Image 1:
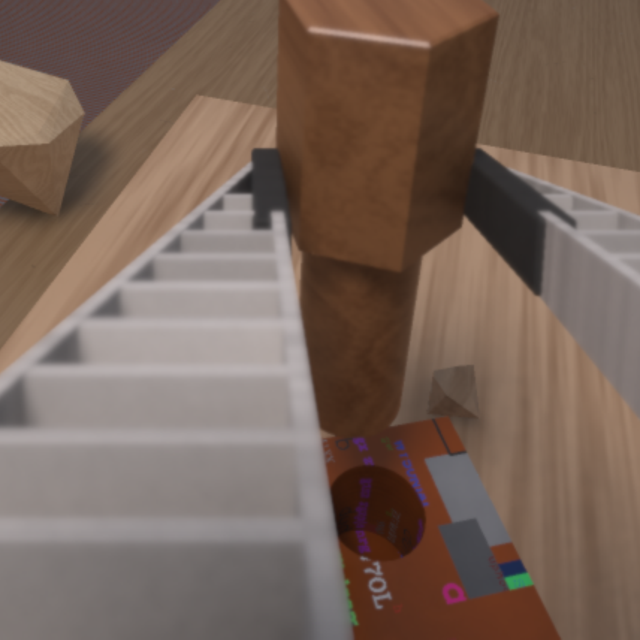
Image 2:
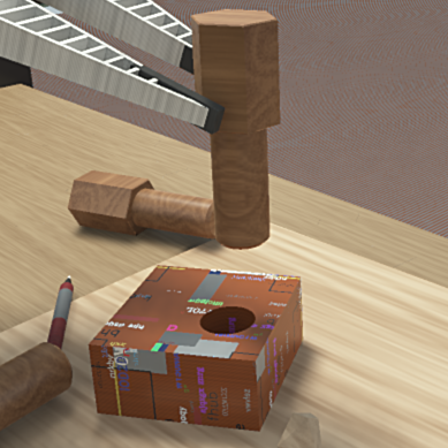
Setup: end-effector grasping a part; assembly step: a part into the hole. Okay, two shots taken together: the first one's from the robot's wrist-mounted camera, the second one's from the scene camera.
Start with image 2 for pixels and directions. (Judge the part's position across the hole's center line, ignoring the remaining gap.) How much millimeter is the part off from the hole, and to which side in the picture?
8 mm to the right
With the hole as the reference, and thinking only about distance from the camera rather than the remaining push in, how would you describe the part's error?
Further from the camera than the target
